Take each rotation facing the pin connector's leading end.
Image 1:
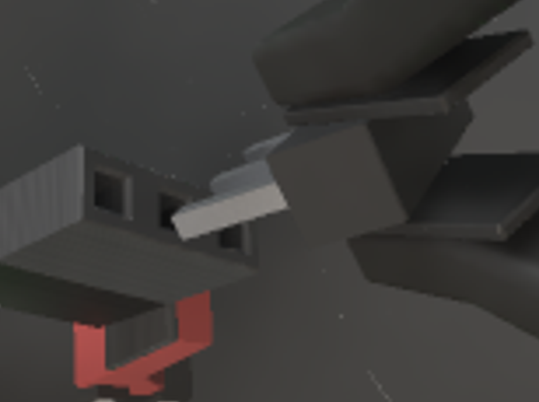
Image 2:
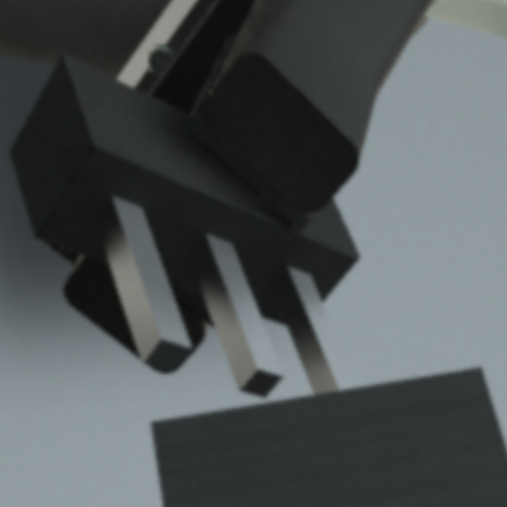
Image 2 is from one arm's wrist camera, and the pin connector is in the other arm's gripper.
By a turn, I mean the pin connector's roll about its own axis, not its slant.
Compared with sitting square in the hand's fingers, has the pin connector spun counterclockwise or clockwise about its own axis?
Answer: counterclockwise
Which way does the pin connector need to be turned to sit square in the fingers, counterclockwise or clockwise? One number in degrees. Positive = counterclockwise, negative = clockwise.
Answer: -5
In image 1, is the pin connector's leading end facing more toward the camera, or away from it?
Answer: away
